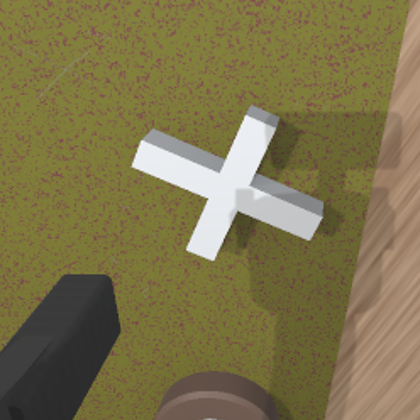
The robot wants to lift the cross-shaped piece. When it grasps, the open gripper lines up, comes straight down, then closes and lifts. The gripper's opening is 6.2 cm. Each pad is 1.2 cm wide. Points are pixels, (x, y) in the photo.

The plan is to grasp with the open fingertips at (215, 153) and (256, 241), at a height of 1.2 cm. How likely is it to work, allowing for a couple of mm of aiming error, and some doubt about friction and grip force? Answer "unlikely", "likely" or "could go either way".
likely
